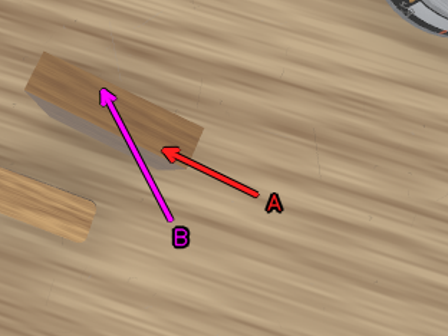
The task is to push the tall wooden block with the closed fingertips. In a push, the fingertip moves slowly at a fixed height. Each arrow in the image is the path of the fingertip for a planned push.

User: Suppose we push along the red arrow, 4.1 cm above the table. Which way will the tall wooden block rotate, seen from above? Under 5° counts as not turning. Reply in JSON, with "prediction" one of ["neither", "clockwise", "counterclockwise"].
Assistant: {"prediction": "neither"}

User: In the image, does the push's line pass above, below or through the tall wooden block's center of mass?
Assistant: Through it

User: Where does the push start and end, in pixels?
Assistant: From [256, 194] to [164, 150]
